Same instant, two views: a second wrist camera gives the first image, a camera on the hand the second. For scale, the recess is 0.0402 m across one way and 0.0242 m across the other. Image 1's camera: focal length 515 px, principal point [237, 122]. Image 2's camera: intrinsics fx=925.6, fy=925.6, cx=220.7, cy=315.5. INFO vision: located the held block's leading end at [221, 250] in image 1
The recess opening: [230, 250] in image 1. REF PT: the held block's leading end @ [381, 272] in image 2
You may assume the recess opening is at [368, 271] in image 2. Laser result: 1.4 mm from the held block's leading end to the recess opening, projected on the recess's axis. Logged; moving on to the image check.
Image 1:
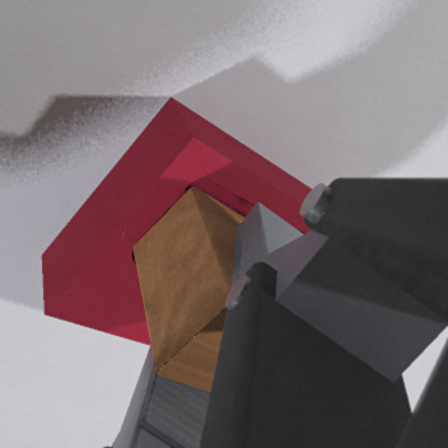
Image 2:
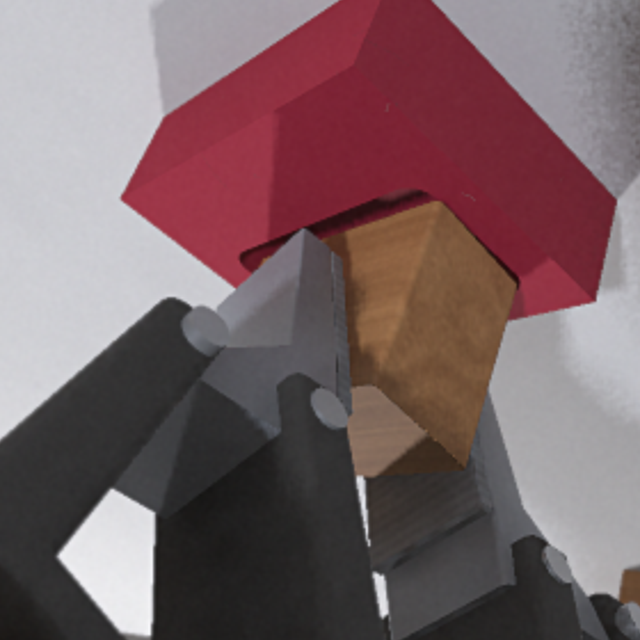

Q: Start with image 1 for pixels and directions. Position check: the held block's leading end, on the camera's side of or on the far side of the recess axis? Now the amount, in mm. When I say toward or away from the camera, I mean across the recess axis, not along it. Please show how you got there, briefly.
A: Image 1: leading end at [221, 250], recess at [230, 250]
Image 2: leading end at [381, 272], recess at [368, 271]
Let g be the gap along the axis, d the offset away from image 1's camera, and s the offset to the right in image 1
s ≈ -1.8 mm
In image 1 it looks -0.9 mm out along the axis: 0.73 g + 0.68 d + 0.01 s = -0.9
In image 2 it looks 1.8 mm across the axis (right is positive): -0.9 d + 0.43 s = 1.8
Solving: g = 1.5 mm, d = -2.9 mm
Answer: Camera's side, 2.9 mm
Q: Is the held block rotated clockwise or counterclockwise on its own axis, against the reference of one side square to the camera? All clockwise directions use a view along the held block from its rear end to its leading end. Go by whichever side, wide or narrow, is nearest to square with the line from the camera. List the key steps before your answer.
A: Across its leading end, its midline runs from [192, 278] to [250, 221]
Square to the camera, that would run from [180, 267] to [260, 233]
So it's rolled about 30° counterclockwise
Answer: Counterclockwise
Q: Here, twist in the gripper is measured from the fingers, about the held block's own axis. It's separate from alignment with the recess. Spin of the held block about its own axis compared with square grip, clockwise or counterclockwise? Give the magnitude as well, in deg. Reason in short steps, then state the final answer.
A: Across its leading end, its midline runs from [192, 278] to [250, 221]
Square in the fingers, that would run from [195, 279] to [247, 219]
So it's rolled about 6° clockwise
Answer: Clockwise, 6 degrees
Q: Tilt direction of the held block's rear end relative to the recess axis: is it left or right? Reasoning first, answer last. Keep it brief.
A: Leading end at [221, 250]
10 mm back along its center line: [234, 284]
If it were straight, that would be at [236, 283]
The difference has a component of 2.7 px left
At about 5.04 px/mm, that's 2.7 / 5.04 = 0.5 mm
Its rear end leans asin(0.5 / 10) = 3° that way, so its leading end points right
Answer: Left
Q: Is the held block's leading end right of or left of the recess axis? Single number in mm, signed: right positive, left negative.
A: -1.8
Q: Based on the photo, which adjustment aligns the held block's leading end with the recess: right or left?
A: Right
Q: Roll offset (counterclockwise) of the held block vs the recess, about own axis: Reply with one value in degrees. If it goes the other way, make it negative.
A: -3
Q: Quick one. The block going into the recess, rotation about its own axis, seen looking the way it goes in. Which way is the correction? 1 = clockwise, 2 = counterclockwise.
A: 2
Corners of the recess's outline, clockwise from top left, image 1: [198, 172], [320, 242], [255, 311], [124, 259]
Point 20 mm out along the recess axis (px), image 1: [265, 320]
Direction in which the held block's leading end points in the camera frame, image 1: [-0.29, -0.49, 0.82]
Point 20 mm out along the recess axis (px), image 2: [327, 385]
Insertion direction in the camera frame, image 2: [0.36, -0.82, 0.45]
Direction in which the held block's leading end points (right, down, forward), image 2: [0.38, -0.78, 0.49]
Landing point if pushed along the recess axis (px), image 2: [384, 265]
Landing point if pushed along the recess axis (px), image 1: [219, 246]
